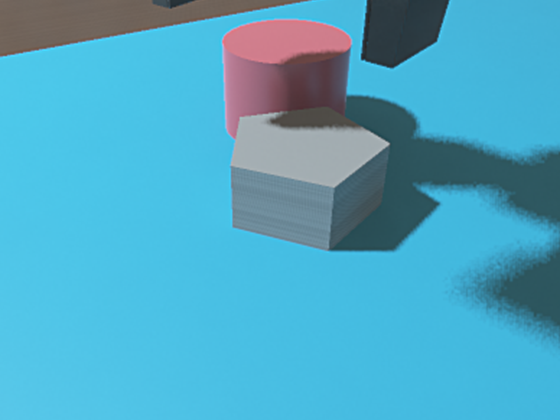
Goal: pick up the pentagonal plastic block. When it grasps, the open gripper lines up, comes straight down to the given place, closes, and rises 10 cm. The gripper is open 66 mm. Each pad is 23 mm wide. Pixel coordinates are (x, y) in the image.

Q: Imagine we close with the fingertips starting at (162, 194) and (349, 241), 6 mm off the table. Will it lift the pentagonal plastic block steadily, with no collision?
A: Yes
